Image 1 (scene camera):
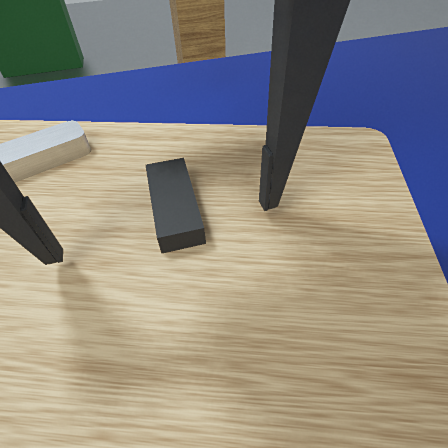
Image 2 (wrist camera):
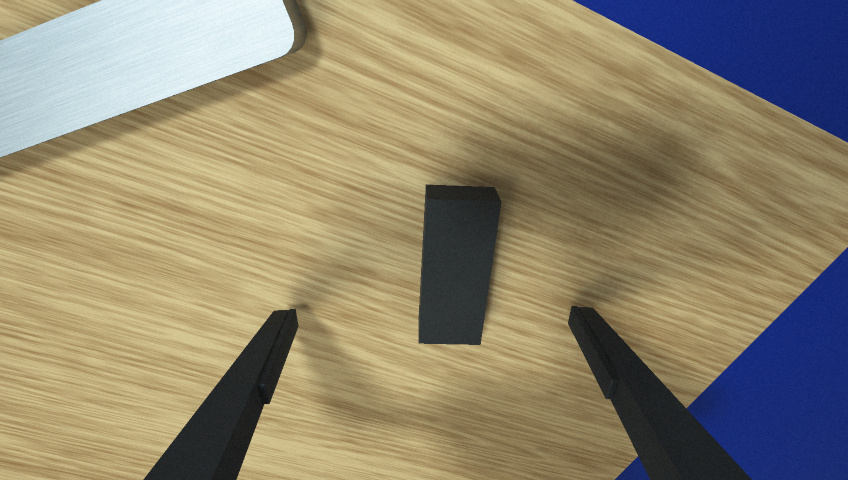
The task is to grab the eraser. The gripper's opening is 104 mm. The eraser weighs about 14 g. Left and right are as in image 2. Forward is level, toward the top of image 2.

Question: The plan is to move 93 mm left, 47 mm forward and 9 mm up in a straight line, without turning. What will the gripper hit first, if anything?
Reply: The eraser
